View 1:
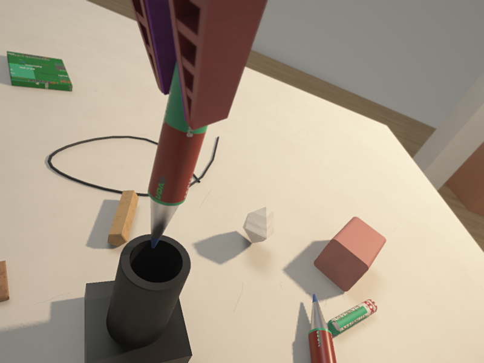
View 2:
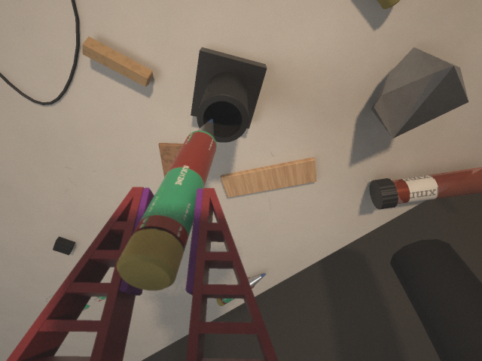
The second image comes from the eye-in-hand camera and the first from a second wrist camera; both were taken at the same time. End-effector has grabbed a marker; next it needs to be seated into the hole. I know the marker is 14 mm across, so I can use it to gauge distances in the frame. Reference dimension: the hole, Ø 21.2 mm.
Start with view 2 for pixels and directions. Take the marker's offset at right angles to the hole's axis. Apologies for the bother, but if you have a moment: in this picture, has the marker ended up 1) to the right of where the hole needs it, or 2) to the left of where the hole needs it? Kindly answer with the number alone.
2
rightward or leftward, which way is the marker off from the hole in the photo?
leftward
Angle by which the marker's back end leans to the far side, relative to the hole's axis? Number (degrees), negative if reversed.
-0.1
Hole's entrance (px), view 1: (156, 259)
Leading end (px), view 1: (152, 247)
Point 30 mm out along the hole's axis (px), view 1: (174, 206)
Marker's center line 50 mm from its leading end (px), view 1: (180, 141)
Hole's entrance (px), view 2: (222, 120)
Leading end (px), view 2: (211, 120)
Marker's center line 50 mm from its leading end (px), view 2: (189, 172)
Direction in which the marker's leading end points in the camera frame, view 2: [0.08, -0.57, 0.81]
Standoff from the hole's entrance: 1.1 mm
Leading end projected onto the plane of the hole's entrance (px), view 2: (212, 119)
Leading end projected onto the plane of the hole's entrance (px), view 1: (152, 248)
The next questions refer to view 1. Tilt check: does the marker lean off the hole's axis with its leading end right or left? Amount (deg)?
Right, 1.6 deg
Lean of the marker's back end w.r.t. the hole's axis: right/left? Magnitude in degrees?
Left, 1.6 deg
